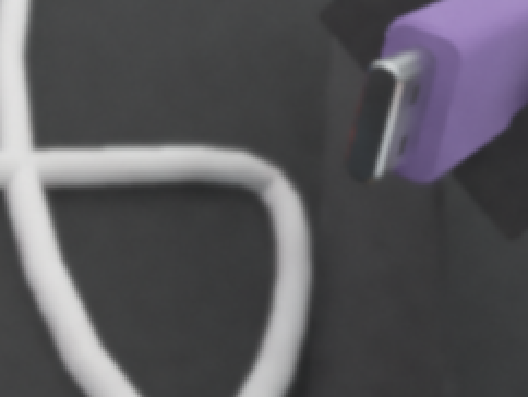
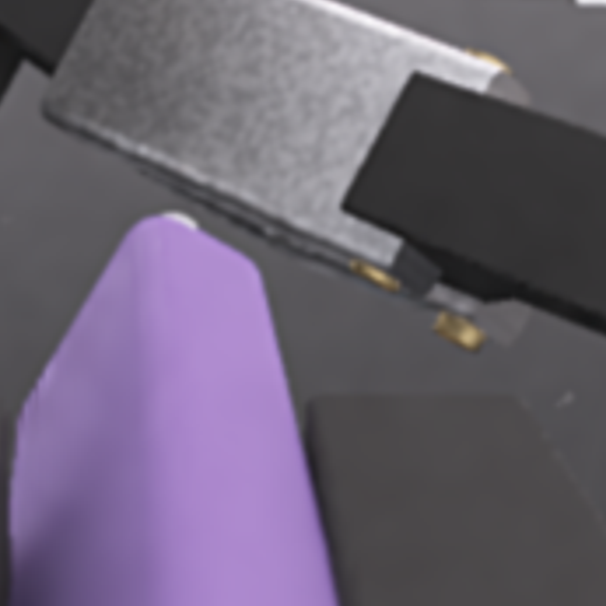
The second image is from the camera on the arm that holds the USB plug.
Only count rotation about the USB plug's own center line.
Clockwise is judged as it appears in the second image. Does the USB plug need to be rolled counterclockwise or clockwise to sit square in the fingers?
Counterclockwise
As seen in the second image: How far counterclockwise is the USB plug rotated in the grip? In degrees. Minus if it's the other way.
-31
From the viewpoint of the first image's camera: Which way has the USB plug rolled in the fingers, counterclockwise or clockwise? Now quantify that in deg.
31° counterclockwise
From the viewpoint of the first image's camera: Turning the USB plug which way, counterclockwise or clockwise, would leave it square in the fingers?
Clockwise
